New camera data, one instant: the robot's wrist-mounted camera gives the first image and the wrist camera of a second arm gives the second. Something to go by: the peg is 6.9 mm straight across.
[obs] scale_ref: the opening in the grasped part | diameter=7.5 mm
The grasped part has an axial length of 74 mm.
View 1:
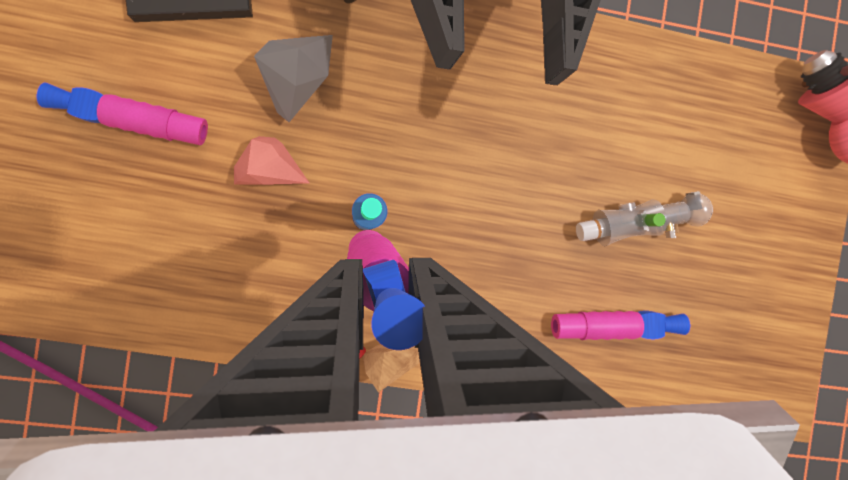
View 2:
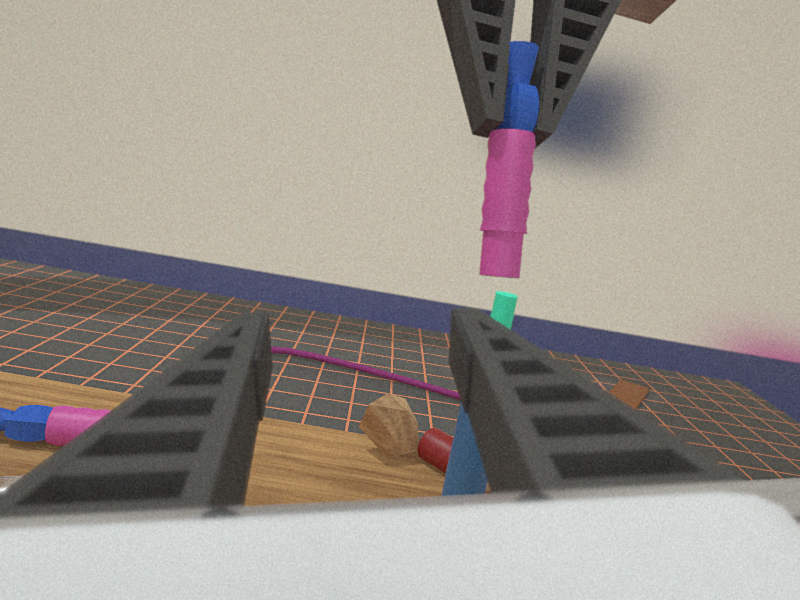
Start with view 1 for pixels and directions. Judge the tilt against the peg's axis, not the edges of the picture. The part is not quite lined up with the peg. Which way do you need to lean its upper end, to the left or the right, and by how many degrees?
To the left, 4°
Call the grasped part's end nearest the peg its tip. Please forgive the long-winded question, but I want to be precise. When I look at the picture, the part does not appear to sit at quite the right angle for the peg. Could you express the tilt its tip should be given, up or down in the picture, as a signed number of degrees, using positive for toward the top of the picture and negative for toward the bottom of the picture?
-10°
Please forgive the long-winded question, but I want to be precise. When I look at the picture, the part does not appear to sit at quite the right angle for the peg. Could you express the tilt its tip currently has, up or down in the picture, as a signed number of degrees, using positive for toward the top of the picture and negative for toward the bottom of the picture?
+10°
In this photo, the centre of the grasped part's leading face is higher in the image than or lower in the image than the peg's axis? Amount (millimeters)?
14.1 mm lower
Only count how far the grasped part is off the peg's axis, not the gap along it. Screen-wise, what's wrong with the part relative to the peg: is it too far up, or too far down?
It's too far down on the screen.
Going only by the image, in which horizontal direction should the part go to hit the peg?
Rightward
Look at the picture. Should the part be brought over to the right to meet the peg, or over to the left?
right
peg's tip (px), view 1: (371, 208)
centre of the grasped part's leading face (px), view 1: (368, 249)
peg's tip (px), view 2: (506, 294)
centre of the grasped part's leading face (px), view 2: (499, 276)
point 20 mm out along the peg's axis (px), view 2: (520, 230)
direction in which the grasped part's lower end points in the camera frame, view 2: [-0.08, 0.99, 0.06]
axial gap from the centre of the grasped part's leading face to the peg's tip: 2.6 mm
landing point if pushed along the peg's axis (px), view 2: (497, 284)
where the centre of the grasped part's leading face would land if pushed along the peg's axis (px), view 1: (367, 248)
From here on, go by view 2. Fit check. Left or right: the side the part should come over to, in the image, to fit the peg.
Right
